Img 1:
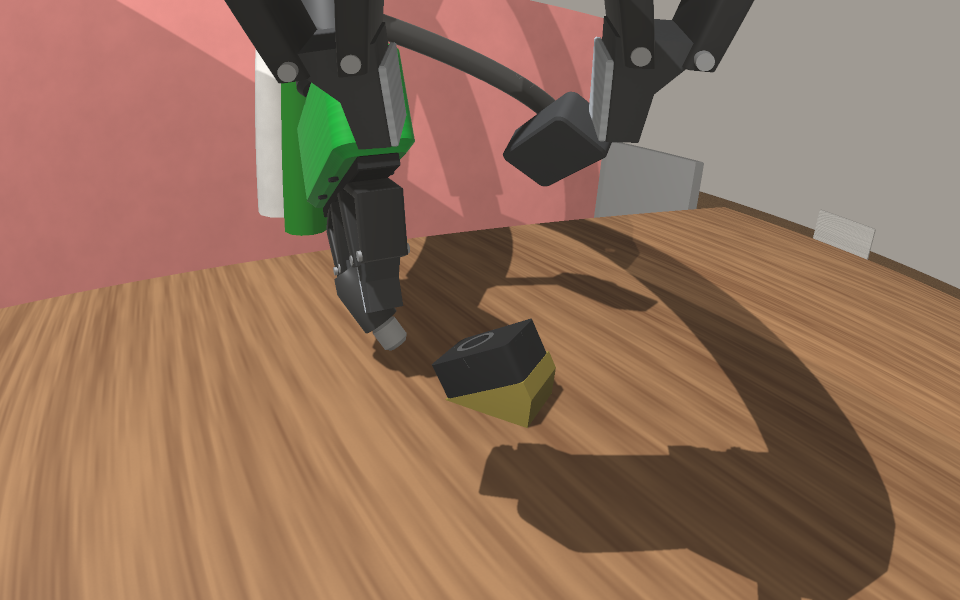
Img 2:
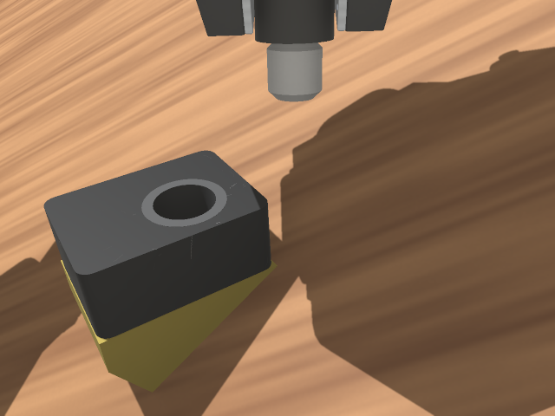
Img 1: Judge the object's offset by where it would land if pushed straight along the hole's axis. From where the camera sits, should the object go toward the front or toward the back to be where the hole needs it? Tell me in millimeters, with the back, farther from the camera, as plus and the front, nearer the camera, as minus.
-15.4 mm
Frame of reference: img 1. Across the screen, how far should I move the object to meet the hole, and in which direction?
33.9 mm to the right
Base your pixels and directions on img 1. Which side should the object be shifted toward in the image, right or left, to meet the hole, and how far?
Right, 33.9 mm
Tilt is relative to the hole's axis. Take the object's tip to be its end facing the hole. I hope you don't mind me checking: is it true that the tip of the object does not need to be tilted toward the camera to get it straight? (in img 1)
No
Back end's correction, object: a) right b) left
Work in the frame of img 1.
a
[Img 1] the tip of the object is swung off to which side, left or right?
right
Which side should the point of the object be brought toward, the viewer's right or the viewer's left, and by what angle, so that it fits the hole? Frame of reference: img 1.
The viewer's left, 11°
